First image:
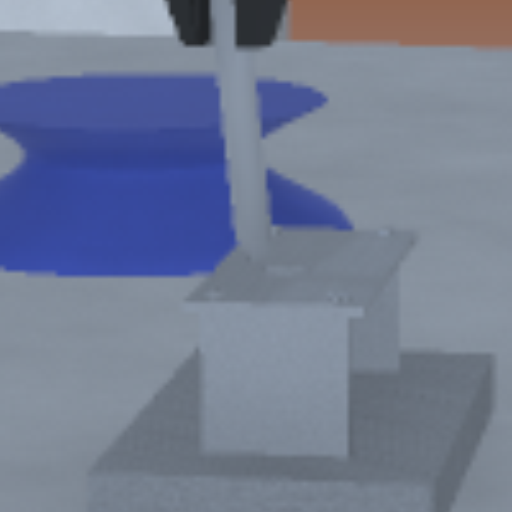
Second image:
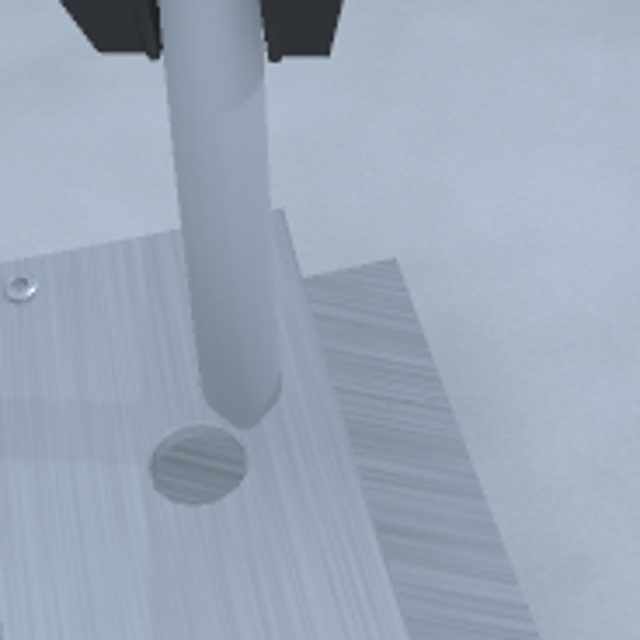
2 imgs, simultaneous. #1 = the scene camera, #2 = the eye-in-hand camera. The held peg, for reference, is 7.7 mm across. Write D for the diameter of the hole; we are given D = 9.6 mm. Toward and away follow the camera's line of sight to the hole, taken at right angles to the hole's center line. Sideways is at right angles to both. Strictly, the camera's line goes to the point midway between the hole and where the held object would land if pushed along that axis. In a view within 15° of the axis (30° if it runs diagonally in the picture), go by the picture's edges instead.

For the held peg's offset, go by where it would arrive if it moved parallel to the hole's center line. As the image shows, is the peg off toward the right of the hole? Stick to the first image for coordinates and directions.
No

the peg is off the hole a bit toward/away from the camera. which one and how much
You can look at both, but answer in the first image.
toward, 1.2 mm

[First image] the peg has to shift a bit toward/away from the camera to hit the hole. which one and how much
away, 1.2 mm

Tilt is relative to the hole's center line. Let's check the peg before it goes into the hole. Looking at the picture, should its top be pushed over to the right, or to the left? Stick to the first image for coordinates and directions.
Right

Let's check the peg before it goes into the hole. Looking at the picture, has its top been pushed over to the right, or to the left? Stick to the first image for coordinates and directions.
Left

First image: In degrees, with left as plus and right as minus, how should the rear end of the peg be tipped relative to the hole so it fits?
-6°
